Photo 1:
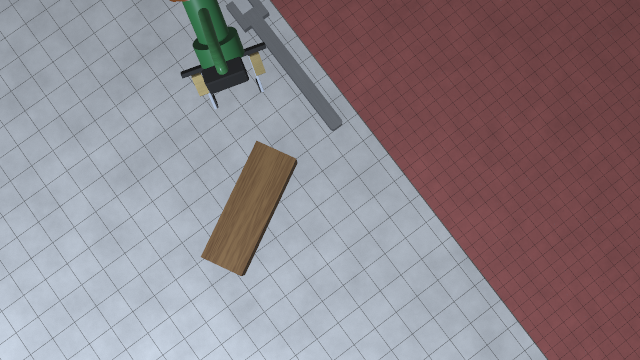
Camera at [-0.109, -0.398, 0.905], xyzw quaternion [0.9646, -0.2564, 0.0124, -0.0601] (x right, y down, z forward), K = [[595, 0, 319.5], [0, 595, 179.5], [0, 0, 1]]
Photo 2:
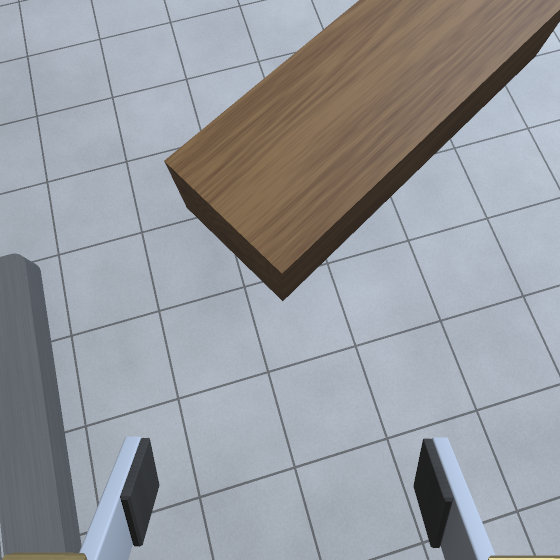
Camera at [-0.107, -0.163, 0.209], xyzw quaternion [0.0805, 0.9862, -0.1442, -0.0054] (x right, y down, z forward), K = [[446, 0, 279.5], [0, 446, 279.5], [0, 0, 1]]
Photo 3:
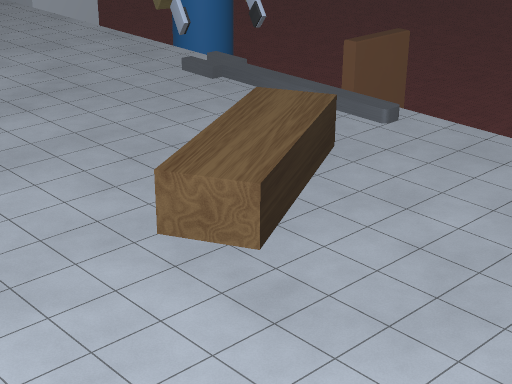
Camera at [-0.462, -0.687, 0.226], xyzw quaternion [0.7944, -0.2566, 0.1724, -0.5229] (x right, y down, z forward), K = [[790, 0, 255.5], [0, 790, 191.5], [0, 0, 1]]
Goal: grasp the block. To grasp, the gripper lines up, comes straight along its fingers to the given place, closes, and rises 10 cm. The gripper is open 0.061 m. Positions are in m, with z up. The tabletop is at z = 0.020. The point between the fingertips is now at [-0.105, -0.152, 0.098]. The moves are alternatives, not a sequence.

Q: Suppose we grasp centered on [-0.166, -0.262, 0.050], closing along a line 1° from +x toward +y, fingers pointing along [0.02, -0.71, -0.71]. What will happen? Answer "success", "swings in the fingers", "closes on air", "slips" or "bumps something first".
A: bumps something first

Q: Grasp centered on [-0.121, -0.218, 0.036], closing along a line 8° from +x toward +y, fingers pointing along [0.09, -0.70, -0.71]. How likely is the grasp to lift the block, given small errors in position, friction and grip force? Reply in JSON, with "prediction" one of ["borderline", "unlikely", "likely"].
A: {"prediction": "unlikely"}

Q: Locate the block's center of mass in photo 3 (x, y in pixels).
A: [257, 155]

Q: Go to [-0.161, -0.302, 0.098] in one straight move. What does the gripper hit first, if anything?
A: Nothing

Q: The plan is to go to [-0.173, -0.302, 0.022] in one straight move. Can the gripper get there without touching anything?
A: No.
